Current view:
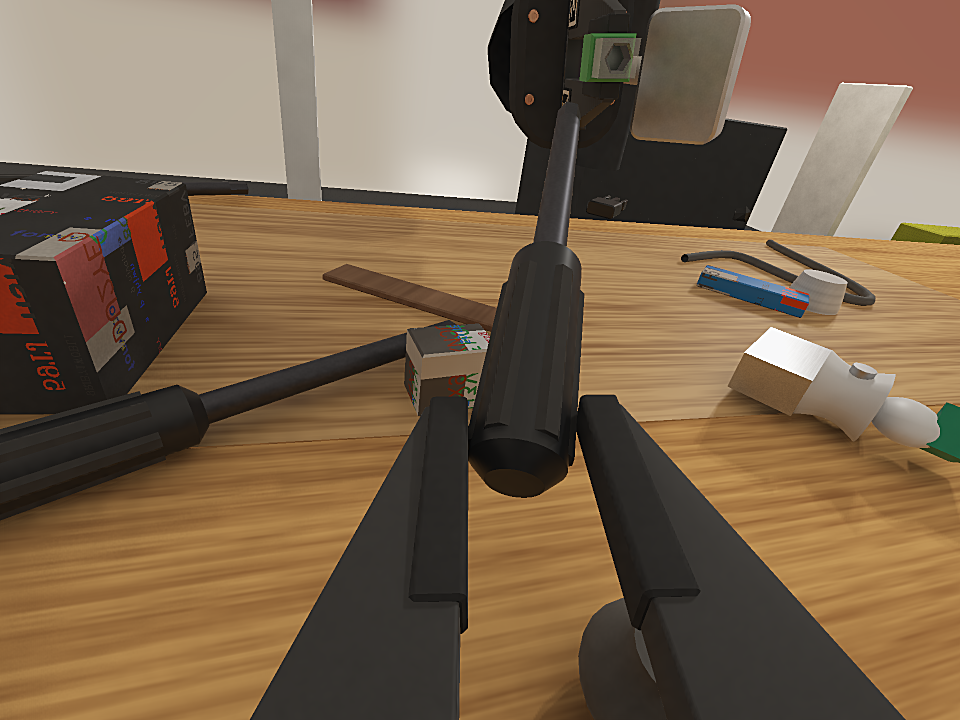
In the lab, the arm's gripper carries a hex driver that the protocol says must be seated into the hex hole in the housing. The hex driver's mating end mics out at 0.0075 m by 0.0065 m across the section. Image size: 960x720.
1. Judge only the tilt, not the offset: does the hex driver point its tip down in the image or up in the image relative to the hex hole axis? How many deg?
16 deg up
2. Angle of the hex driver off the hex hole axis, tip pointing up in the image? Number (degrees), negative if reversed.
16
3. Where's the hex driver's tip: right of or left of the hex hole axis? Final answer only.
Left
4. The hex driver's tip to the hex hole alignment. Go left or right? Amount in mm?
17 mm right
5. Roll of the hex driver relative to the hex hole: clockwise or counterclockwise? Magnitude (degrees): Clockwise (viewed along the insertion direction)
9 deg clockwise
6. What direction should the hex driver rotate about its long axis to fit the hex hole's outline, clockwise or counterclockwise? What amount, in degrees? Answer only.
9 deg counterclockwise
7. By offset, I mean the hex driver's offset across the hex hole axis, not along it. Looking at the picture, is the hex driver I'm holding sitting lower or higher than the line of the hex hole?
lower
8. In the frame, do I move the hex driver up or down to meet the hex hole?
up
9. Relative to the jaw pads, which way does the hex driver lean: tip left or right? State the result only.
Right
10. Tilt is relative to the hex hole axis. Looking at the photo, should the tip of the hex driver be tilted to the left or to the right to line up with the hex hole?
To the left.
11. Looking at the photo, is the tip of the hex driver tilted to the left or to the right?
To the right.
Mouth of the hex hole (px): (619, 58)
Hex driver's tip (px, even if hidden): (569, 112)
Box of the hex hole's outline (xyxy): [607, 45, 631, 71]
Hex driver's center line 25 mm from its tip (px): (564, 147)
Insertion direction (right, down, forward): [-0.02, -0.56, 0.83]
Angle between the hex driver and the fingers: 20 deg
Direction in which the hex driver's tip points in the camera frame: [0.19, -0.75, 0.63]
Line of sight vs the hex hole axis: 15 deg
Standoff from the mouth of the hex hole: 13 mm
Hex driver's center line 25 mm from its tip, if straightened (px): (585, 122)
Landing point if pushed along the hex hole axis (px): (562, 108)
